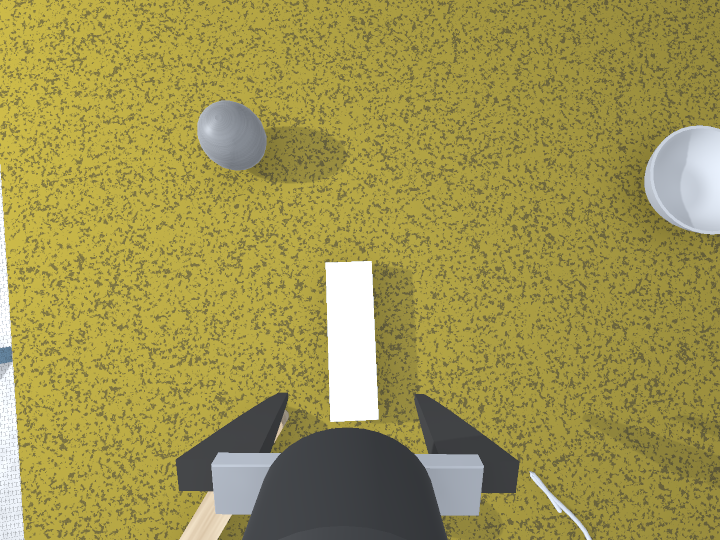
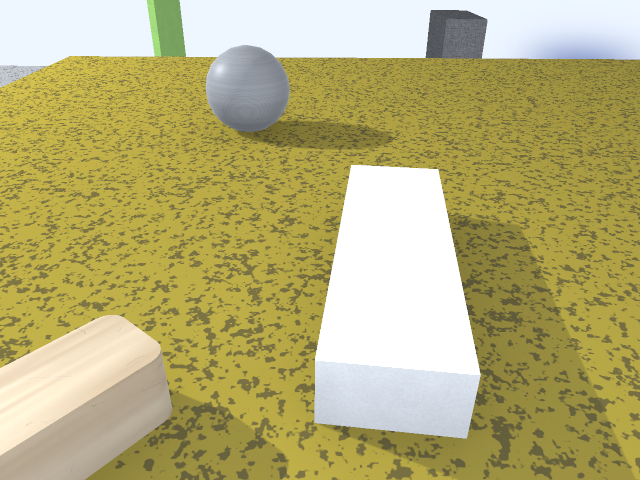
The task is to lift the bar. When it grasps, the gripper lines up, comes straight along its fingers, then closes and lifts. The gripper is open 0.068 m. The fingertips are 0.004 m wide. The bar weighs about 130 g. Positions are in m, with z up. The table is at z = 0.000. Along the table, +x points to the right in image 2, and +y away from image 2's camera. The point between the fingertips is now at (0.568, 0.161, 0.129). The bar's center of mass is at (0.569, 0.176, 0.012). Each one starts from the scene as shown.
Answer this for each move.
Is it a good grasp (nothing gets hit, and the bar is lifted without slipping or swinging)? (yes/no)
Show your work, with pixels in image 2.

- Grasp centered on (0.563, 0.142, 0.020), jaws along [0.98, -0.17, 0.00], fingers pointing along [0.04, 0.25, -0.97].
Open fingertips: (288, 285) and (497, 307)
Their height above the table: 0.020 m
Way in: clear.
The fingers overlap it by 0.004 m from their tips.
Width at the pads: 0.042 m
Once gripped, the pads press on it head-on.
Weight: about 130 g
Center of mass: (392, 262)
The pads can hold that.
Answer: yes

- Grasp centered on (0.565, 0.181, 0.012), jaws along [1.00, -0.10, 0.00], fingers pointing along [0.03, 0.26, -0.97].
Open fingertips: (298, 250) and (468, 260)
Their height above the table: 0.012 m
Way in: clear.
The fingers overlap it by 0.013 m from their tips.
Width at the pads: 0.042 m
Once gripped, the pads press on it head-on.
Weight: about 130 g
Center of mass: (392, 262)
The pads can hold that.
Answer: yes

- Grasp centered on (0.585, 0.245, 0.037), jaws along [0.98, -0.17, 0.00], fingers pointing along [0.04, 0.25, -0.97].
Open fingertips: (342, 139) and (484, 148)
Their height above the table: 0.037 m
Way in: clear.
Between the pads: nothing. They close 0.047 m to the side of it.
Answer: no

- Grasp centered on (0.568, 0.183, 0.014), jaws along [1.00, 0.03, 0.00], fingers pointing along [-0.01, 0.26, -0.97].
Open fingertips: (304, 250) and (472, 249)
Their height above the table: 0.014 m
Way in: clear.
The fingers overlap it by 0.011 m from their tips.
Width at the pads: 0.044 m
Once gripped, the pads press on it about 10° from head-on.
Weight: about 130 g
Center of mass: (392, 262)
The pads can hold that.
Answer: yes

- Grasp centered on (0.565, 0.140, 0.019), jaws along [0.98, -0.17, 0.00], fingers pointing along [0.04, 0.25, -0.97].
Open fingertips: (294, 290) and (504, 312)
Their height above the table: 0.019 m
Way in: clear.
The fingers overlap it by 0.005 m from their tips.
Width at the pads: 0.042 m
Once gripped, the pads press on it head-on.
Weight: about 130 g
Center of mass: (392, 262)
The pads can hold that.
Answer: yes
